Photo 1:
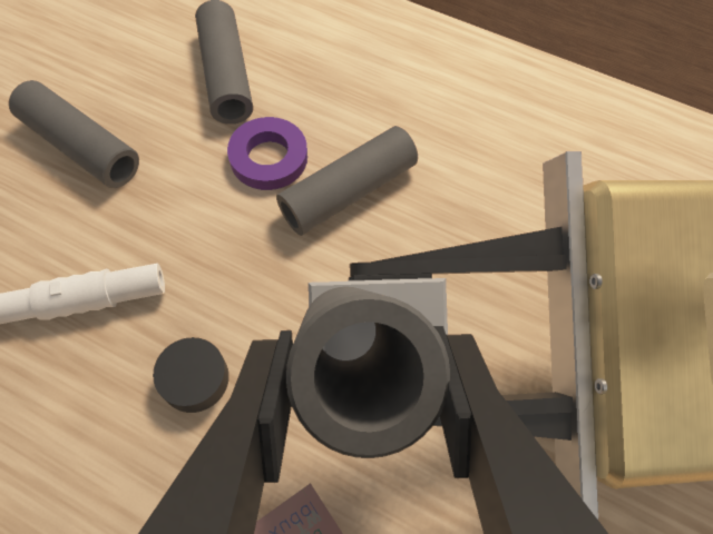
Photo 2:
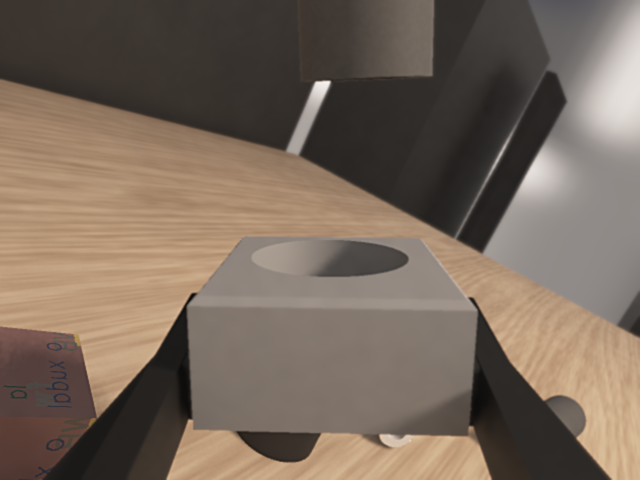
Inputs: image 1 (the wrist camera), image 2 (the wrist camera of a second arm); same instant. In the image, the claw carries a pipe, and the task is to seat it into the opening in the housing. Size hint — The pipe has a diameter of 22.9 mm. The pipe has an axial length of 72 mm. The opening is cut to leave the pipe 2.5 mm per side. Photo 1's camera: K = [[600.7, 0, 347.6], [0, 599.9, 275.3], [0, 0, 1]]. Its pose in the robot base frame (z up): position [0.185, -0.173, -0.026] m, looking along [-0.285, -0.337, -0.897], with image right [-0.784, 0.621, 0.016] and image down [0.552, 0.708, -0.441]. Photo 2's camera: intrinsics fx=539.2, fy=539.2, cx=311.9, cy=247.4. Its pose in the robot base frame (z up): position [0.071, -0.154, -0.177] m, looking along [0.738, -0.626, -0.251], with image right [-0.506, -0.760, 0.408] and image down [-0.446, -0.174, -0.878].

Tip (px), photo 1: (346, 330)
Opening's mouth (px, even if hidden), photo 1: (366, 344)
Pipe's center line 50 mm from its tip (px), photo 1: (358, 356)
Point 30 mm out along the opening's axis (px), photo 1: (369, 353)
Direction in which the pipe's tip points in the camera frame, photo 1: [-0.05, 0.00, 1.00]
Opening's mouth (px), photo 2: (329, 255)
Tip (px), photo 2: (365, 78)
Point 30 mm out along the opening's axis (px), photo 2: (331, 80)
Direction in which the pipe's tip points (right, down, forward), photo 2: [0.03, 0.96, 0.27]
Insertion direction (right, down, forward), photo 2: [0.00, 0.98, 0.22]
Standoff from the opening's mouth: 30.7 mm
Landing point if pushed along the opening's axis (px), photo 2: (361, 248)
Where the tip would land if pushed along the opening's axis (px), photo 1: (347, 325)
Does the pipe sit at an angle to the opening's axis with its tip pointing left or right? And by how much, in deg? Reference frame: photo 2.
Right, 2°
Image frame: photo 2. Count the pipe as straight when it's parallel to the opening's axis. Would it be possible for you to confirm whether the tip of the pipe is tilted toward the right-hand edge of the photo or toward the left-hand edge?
It is tilted toward the right-hand edge.
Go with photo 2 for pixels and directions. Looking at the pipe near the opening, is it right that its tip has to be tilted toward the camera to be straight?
Yes
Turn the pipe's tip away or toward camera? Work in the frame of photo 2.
toward
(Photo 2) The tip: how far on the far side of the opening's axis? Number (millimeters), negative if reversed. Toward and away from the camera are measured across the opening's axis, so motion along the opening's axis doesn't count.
6.0
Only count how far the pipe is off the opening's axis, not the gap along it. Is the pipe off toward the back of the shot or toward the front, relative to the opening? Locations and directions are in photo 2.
Toward the back
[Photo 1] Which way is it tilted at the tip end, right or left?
left
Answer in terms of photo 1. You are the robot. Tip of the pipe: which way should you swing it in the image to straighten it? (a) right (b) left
a
